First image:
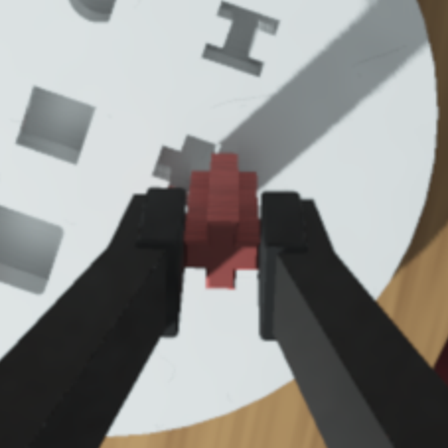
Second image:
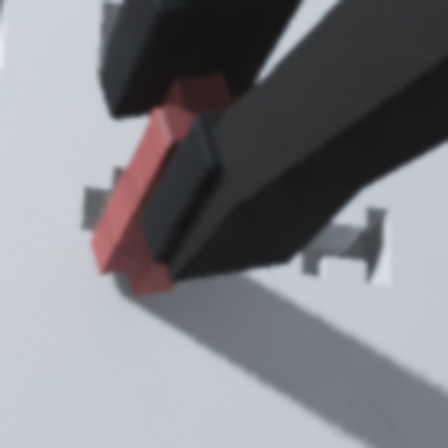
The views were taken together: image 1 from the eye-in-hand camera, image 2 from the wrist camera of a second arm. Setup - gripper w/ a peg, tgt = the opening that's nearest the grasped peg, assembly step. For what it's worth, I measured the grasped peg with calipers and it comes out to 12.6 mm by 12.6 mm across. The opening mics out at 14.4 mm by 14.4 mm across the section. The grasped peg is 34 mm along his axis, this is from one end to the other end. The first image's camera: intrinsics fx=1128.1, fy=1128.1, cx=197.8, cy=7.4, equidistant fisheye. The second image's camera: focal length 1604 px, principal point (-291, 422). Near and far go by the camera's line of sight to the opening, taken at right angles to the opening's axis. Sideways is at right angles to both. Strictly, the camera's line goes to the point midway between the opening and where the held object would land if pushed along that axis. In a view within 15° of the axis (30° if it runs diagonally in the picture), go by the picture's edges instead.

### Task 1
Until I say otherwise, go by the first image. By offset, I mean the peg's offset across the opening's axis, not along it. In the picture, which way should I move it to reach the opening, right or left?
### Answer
left

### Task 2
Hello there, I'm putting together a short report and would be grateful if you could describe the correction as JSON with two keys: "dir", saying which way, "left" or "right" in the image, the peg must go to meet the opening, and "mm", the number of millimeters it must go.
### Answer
{"dir": "left", "mm": 6.4}

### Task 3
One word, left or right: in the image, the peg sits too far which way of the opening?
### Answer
right

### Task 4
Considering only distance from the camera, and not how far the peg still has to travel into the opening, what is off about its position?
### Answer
It is too far from the camera

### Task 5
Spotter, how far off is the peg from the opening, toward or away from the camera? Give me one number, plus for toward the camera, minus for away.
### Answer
-1.2 mm

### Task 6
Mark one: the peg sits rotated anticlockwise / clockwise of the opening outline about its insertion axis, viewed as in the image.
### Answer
anticlockwise
